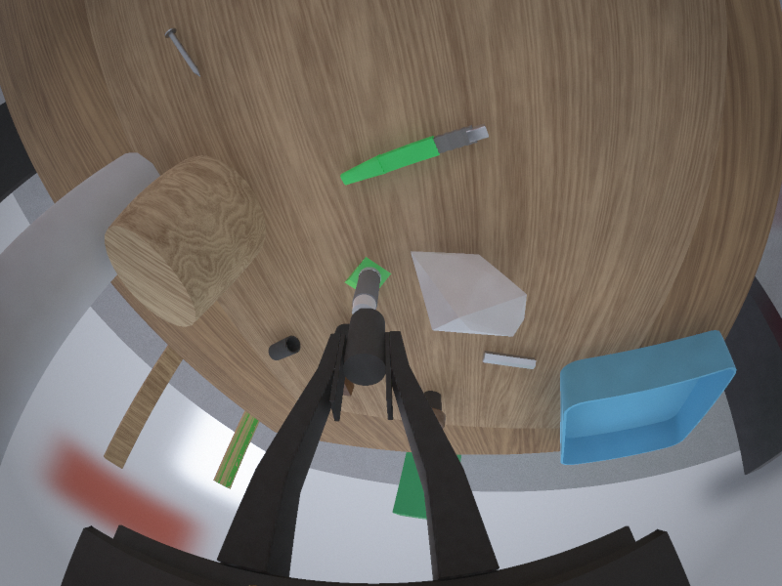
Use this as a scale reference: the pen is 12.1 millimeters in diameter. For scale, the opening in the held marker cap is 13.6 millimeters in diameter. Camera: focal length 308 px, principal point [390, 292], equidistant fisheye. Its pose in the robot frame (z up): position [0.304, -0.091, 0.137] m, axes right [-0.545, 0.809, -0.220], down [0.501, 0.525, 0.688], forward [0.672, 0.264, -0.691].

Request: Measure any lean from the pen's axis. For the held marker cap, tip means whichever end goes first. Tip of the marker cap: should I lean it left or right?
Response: Right.
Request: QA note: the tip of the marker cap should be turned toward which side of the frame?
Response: Right
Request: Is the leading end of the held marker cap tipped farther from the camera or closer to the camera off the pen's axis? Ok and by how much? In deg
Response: Farther, 2°
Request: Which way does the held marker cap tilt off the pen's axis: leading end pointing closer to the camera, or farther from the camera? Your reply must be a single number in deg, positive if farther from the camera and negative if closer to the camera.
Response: +2
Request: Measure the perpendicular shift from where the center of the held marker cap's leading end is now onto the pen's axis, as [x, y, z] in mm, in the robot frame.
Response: [1.7, -2.4, 0.6]
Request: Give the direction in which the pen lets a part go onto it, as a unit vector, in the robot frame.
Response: [0.34, 0.00, -0.94]
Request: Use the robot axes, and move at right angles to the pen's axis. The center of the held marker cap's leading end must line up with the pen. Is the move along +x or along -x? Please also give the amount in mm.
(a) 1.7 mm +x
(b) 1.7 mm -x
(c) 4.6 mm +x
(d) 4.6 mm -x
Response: a
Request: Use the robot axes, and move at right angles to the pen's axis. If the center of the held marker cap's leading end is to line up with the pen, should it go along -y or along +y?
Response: -y
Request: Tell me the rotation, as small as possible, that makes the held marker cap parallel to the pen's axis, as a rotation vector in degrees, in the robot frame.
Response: [1, 3, 1]
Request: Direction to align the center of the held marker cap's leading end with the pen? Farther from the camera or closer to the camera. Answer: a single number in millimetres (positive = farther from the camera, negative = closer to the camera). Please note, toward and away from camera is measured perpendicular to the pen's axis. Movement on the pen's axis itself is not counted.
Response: +0.6
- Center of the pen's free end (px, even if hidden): [361, 319]
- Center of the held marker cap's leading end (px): [367, 322]
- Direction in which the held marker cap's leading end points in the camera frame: [-0.03, -0.45, 0.89]
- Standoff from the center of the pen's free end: 2.8 mm
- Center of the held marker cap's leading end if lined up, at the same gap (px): [361, 322]
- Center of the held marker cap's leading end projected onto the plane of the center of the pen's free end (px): [368, 319]
